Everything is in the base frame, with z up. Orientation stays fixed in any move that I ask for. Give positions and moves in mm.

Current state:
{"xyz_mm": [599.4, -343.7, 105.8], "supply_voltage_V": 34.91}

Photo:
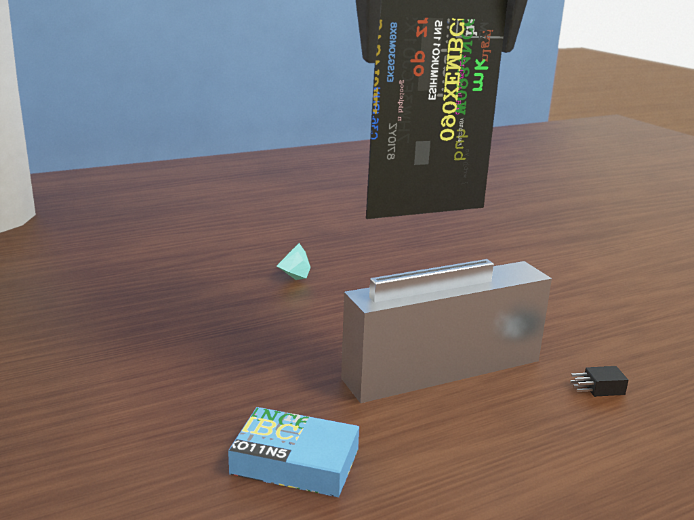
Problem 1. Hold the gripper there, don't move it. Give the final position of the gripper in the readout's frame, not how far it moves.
[599.4, -343.7, 105.8]
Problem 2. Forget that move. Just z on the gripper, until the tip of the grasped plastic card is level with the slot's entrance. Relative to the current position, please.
[0.0, 0.0, -31.2]
